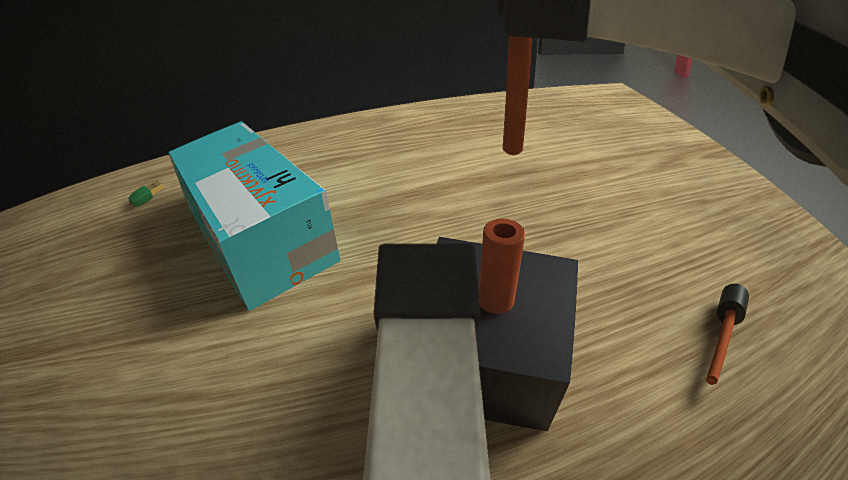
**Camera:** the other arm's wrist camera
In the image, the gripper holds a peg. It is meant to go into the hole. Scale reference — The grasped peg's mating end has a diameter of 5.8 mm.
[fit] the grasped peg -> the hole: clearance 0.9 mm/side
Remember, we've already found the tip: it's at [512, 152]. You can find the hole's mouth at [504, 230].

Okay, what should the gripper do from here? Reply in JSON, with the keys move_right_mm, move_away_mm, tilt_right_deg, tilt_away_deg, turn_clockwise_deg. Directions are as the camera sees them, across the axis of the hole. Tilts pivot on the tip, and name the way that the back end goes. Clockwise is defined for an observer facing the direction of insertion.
{"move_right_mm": -0.1, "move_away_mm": 0.4, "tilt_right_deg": 0, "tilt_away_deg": 0, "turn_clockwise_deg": 0}
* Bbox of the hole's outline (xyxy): [492, 223, 516, 238]
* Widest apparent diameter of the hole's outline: 23 px
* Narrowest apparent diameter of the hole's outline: 15 px
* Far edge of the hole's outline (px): [505, 223]
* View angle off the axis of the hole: 52 degrees
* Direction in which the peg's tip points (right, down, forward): [0.03, 0.76, 0.65]
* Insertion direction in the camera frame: [0.03, 0.76, 0.65]
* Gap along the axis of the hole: 28.8 mm
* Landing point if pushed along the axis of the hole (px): [504, 231]
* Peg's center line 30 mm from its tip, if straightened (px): [519, 49]
